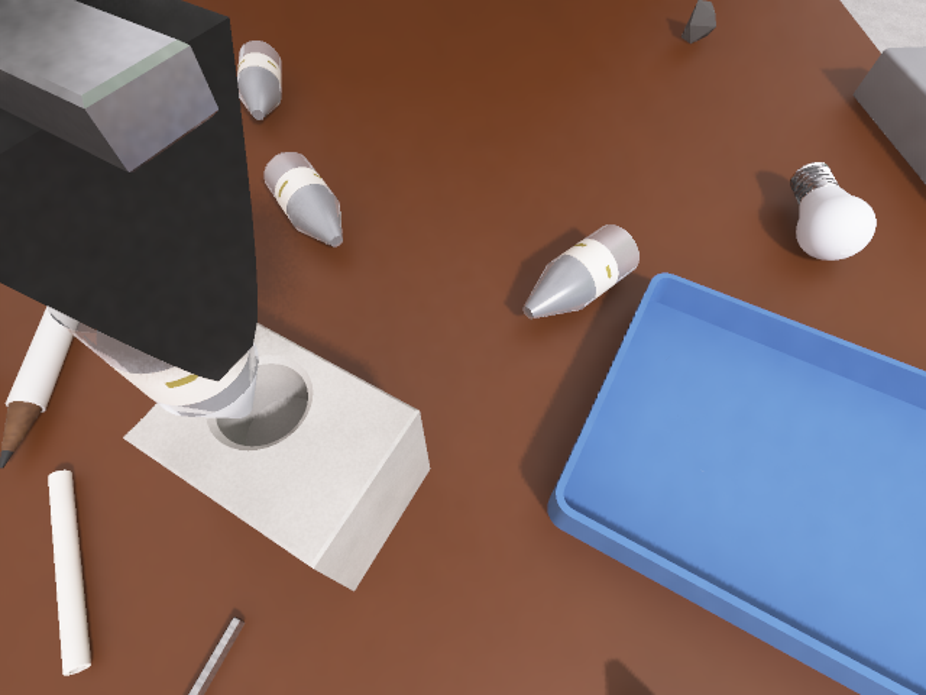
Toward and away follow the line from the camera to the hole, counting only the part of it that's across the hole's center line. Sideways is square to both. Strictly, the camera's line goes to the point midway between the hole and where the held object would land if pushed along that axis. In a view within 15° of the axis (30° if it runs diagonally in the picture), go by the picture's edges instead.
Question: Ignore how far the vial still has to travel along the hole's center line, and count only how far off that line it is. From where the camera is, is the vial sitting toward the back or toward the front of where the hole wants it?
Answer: front
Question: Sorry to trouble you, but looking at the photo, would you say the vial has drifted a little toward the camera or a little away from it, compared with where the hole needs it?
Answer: toward
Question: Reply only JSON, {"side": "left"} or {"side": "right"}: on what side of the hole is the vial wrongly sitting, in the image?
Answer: {"side": "left"}
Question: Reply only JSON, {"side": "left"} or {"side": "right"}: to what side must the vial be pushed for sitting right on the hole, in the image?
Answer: {"side": "right"}
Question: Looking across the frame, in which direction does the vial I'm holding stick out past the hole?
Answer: To the left.
